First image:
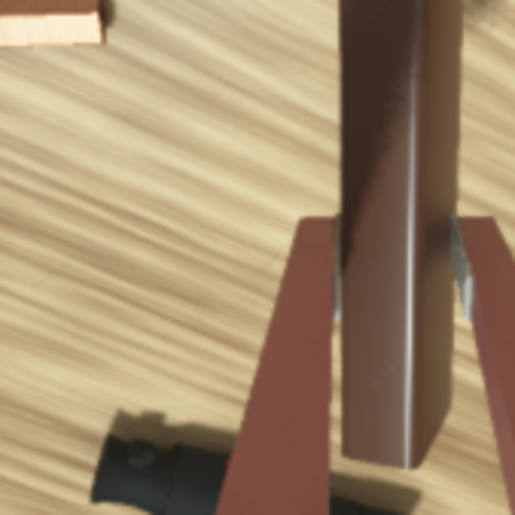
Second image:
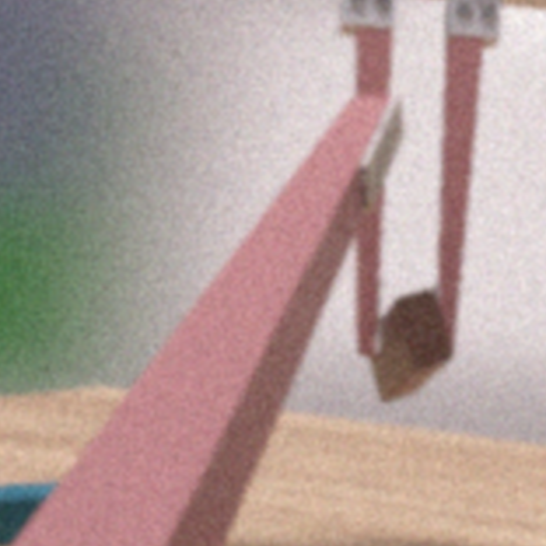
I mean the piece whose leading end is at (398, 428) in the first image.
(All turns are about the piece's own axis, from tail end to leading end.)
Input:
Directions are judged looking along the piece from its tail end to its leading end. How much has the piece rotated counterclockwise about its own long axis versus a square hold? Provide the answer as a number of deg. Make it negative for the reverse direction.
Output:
-19

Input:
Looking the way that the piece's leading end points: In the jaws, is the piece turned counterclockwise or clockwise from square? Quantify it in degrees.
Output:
clockwise, 19°

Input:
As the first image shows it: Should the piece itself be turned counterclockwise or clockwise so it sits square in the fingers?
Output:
counterclockwise

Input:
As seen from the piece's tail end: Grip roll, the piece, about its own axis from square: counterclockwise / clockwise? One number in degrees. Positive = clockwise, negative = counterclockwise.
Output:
19
